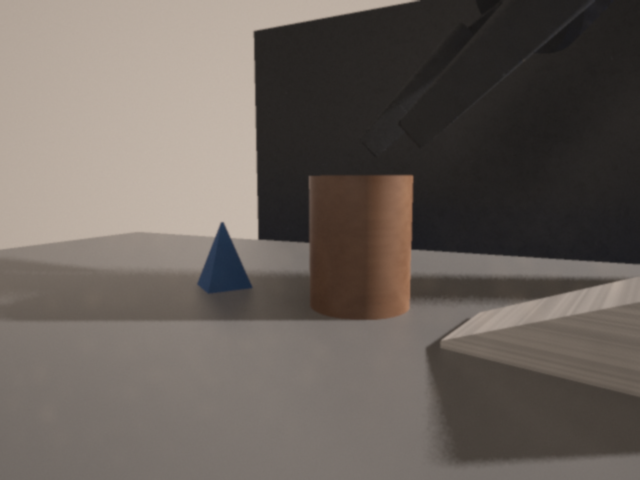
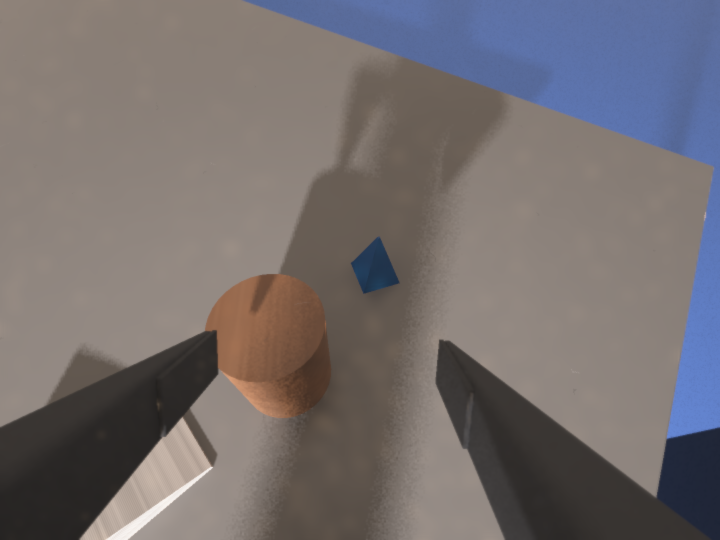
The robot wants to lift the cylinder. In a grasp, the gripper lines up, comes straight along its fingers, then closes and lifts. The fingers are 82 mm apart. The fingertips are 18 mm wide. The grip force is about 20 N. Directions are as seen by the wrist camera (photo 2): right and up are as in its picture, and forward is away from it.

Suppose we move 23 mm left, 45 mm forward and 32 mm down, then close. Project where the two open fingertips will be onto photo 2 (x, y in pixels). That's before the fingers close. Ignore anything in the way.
(209, 394) and (372, 401)

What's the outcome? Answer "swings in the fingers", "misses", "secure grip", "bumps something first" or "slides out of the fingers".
slides out of the fingers
